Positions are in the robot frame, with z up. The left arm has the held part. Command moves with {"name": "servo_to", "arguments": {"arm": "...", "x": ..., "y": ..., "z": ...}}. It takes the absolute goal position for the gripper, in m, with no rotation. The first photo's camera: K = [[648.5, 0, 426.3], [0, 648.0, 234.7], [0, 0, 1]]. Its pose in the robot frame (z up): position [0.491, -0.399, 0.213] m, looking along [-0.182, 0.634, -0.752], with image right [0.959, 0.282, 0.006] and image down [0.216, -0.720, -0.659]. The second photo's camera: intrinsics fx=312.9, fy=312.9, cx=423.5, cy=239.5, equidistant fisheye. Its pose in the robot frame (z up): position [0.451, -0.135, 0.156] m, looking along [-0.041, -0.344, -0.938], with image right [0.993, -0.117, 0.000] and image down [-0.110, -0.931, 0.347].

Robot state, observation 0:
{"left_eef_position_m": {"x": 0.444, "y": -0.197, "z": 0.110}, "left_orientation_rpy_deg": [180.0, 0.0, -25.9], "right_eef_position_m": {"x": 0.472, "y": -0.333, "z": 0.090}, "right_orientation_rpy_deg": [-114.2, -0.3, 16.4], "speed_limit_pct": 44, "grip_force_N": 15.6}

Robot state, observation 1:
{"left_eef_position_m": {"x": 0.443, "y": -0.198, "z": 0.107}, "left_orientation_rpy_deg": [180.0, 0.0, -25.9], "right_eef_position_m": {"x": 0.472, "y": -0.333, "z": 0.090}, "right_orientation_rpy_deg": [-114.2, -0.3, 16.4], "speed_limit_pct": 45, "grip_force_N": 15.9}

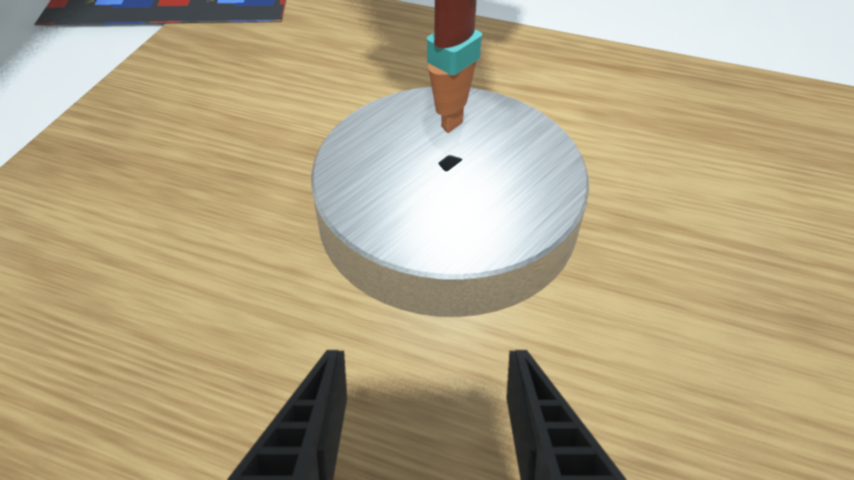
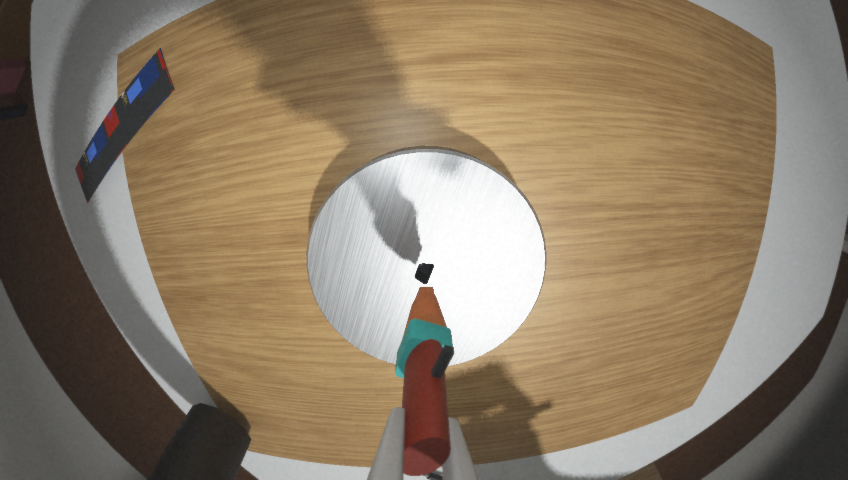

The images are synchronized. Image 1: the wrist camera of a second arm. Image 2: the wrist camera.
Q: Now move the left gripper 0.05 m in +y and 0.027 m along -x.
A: {"name": "servo_to", "arguments": {"arm": "left", "x": 0.416, "y": -0.148, "z": 0.107}}
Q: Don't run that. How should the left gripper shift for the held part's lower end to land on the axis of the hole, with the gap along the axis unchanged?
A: {"name": "servo_to", "arguments": {"arm": "left", "x": 0.443, "y": -0.198, "z": 0.107}}
